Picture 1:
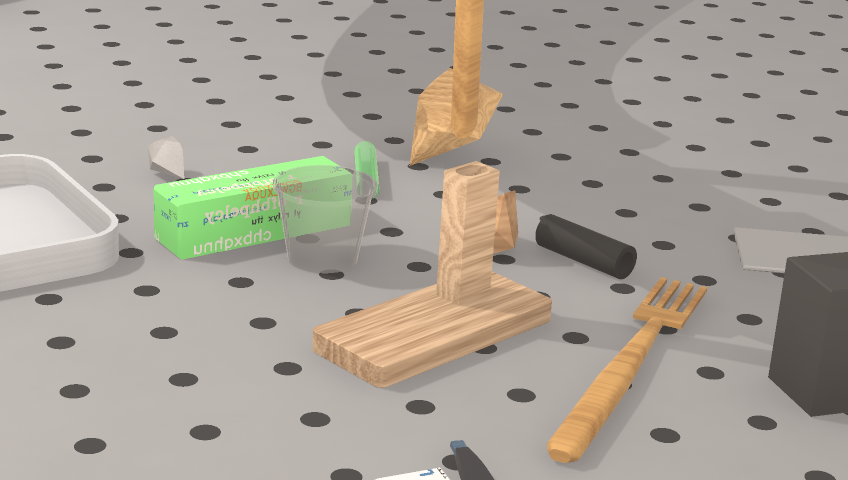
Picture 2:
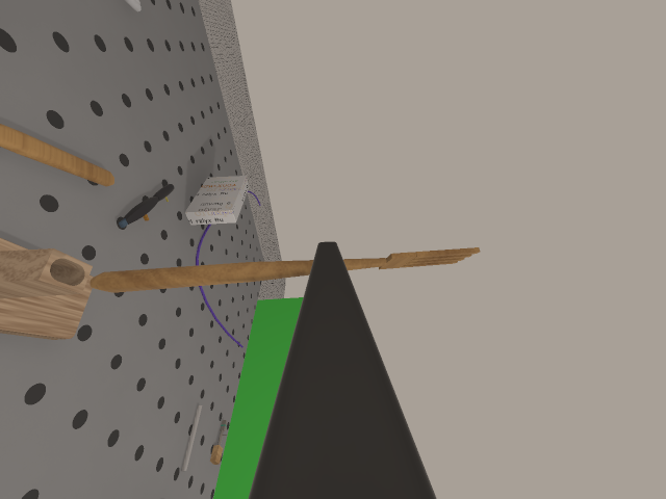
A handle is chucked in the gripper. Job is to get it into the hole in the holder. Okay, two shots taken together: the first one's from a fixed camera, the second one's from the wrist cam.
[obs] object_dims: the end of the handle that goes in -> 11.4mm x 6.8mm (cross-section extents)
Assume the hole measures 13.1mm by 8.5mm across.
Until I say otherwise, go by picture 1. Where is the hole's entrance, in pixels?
(472, 170)
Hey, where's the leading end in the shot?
(463, 135)
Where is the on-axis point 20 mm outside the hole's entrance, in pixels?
(475, 117)
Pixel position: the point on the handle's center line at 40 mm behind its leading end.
(468, 29)
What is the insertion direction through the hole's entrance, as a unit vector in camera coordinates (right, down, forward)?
[-0.06, 0.92, 0.39]
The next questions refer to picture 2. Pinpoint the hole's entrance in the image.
(68, 272)
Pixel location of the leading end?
(97, 283)
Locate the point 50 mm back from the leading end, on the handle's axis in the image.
(239, 272)
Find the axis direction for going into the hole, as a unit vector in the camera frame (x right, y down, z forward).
[-1.00, 0.06, -0.03]
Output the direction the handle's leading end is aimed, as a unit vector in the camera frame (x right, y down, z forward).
[-0.99, 0.06, -0.14]
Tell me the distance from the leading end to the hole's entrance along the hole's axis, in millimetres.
11.9 mm
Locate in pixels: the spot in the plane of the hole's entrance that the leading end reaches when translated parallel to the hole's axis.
(63, 285)
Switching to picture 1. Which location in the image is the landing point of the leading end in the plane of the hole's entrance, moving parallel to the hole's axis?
(461, 166)
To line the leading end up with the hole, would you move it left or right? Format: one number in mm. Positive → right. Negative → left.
+3.9
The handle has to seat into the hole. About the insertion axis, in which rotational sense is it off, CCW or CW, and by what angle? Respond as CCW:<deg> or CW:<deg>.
CCW:9
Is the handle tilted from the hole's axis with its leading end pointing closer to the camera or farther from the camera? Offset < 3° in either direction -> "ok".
Farther
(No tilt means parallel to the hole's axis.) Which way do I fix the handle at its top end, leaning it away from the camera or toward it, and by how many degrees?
Away from the camera, 6°
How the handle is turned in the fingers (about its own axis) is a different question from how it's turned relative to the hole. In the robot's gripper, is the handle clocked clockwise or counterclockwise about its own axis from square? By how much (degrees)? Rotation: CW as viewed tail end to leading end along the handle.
Counterclockwise, 19°
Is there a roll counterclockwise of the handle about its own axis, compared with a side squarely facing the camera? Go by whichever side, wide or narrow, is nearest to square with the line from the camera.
No
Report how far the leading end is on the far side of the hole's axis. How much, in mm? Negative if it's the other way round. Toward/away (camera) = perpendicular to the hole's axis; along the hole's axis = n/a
+3.2
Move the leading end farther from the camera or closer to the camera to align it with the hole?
Closer
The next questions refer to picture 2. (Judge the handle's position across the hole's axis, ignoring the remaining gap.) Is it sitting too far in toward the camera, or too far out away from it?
Too far in toward the camera
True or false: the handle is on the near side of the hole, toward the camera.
True
